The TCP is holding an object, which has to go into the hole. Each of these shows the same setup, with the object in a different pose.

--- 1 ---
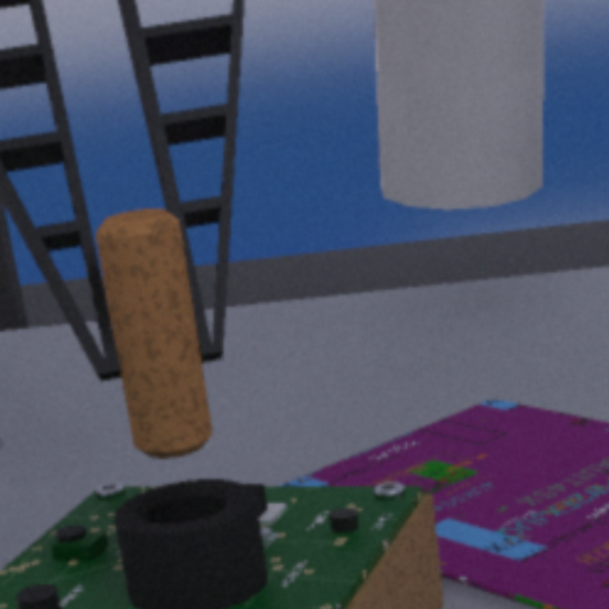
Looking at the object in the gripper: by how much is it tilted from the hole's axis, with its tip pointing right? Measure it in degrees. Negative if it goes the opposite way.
0

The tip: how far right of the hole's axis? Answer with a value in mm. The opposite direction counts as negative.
0
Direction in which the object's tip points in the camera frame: [0.13, 0.91, 0.39]

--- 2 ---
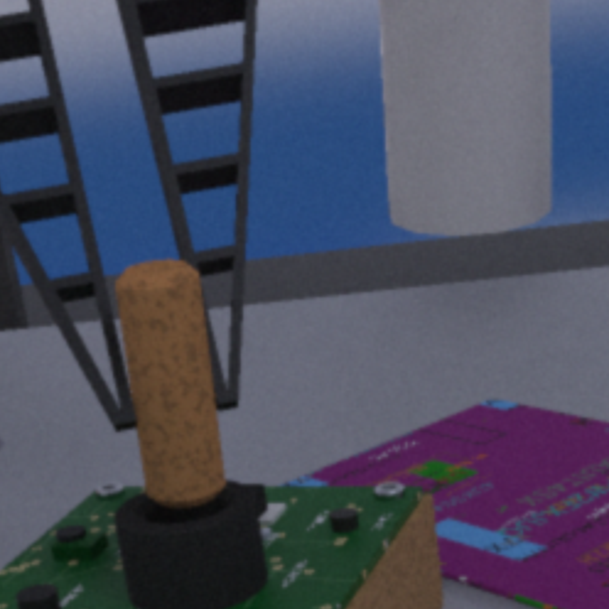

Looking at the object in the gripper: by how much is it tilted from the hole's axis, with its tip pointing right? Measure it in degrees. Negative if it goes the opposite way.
-2

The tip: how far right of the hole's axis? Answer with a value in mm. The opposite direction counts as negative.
1
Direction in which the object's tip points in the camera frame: [0.10, 0.91, 0.41]

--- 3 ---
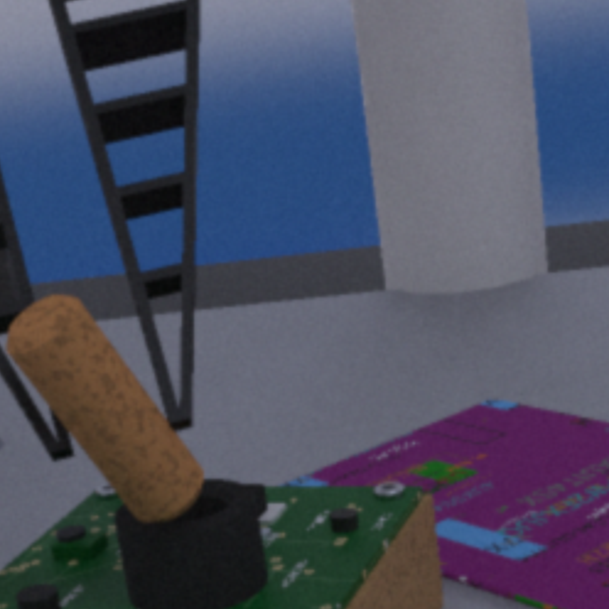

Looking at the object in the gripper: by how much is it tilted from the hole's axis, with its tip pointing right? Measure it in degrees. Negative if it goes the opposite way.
24

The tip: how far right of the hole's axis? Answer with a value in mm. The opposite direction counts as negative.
-2
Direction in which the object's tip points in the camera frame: [0.50, 0.69, 0.53]

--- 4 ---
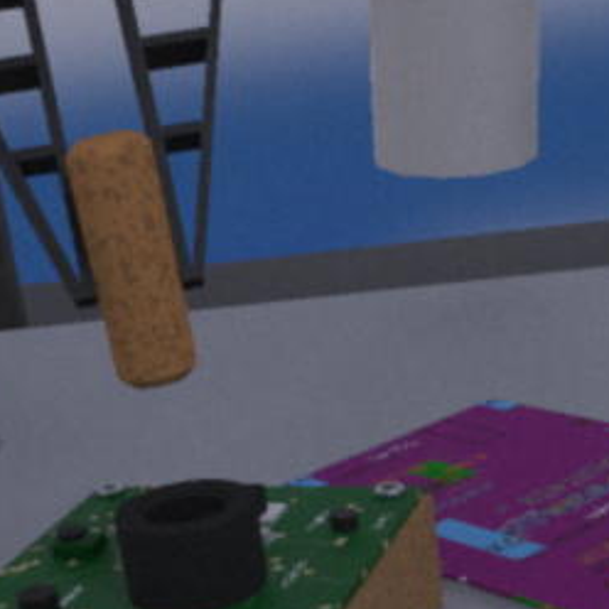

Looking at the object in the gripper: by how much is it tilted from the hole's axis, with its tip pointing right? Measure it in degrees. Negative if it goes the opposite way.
3

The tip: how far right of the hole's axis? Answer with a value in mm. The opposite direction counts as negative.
-1
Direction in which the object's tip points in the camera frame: [0.18, 0.90, 0.39]
